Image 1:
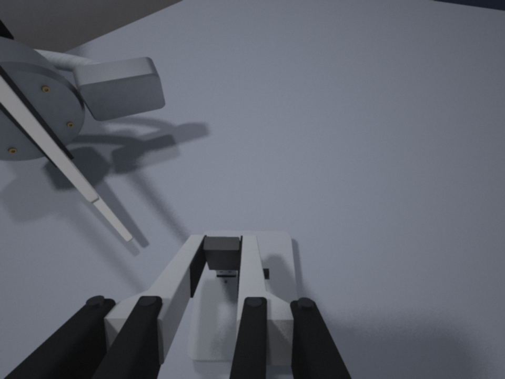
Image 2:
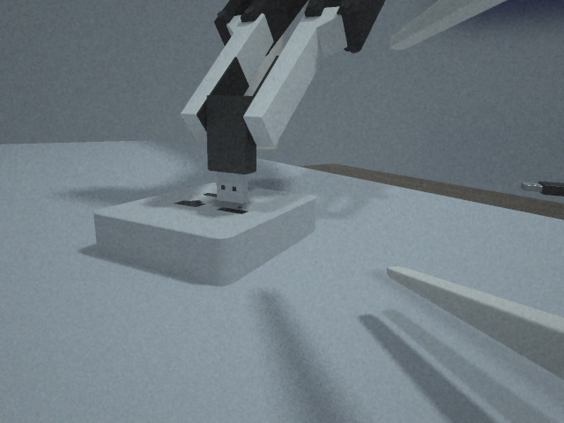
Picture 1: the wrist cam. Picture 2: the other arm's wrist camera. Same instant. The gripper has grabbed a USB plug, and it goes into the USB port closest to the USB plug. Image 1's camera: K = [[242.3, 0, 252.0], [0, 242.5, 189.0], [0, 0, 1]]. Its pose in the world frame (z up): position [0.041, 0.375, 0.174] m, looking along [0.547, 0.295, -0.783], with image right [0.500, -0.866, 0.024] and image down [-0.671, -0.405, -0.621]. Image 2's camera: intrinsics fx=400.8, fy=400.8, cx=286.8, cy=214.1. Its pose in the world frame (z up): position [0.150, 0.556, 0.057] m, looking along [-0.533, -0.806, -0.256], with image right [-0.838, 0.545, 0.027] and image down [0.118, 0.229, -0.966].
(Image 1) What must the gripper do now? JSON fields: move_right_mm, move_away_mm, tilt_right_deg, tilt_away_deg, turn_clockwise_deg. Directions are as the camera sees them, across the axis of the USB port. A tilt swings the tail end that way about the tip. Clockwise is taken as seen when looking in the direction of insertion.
{"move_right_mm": -0.1, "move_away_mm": 0.1, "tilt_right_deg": 0, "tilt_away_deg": 0, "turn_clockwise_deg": 0}
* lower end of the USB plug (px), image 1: (226, 271)
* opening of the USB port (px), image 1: (226, 273)
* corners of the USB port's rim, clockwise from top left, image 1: (217, 269), (236, 269), (236, 277), (216, 277)
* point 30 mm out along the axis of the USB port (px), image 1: (223, 254)
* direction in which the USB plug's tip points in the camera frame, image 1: [-0.03, 0.62, 0.79]
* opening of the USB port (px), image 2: (232, 210)
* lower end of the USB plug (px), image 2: (232, 201)
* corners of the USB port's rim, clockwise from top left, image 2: (215, 209), (223, 207), (249, 211), (242, 214)
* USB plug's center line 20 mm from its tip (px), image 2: (231, 150)
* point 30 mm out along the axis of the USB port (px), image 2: (231, 134)
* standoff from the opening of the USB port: 3.8 mm
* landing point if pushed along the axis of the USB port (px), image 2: (232, 210)
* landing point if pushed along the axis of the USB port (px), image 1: (226, 273)

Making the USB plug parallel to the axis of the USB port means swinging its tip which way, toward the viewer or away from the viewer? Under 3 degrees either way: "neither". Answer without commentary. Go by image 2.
neither
